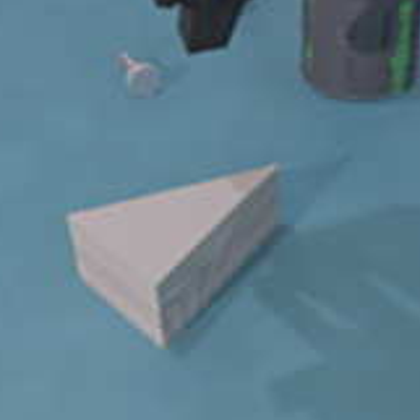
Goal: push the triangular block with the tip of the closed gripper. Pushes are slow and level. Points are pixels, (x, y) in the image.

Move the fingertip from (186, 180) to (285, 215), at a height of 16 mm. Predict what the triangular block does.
It slides, and turns clockwise by about 40° (seen from above).
